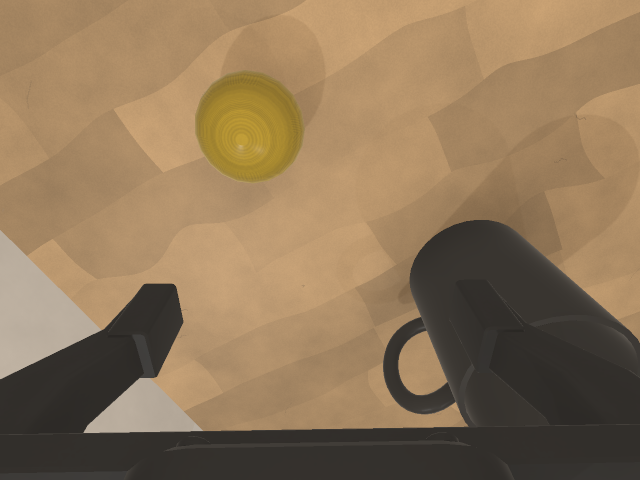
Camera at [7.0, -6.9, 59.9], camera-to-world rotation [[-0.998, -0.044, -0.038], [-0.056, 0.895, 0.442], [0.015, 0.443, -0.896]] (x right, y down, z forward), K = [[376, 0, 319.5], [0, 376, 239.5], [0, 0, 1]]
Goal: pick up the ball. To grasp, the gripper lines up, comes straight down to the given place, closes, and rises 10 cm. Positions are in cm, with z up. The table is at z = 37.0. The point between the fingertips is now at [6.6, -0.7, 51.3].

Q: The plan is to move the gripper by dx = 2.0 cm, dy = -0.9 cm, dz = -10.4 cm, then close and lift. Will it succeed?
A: No

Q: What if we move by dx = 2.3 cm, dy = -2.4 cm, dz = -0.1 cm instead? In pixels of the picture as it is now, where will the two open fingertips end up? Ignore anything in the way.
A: [77, 216] and [378, 213]

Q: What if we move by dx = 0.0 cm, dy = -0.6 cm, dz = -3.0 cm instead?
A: [206, 237] and [426, 234]

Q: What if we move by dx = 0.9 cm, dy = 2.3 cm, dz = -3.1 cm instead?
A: [188, 303] and [387, 300]

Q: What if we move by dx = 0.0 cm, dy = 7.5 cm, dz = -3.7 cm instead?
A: [225, 390] and [390, 388]
